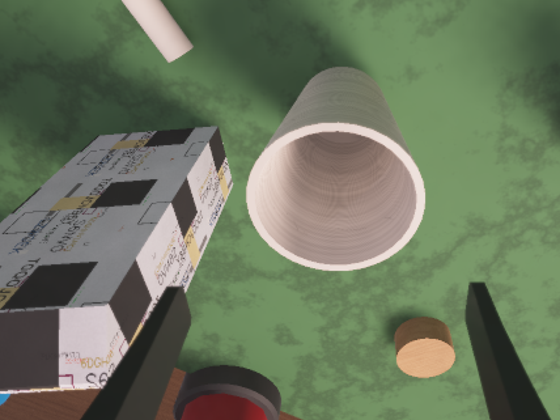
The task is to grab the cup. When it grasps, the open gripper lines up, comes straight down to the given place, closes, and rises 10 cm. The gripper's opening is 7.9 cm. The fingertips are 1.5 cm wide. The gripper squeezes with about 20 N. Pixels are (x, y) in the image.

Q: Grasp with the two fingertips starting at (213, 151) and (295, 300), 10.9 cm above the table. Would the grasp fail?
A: Yes
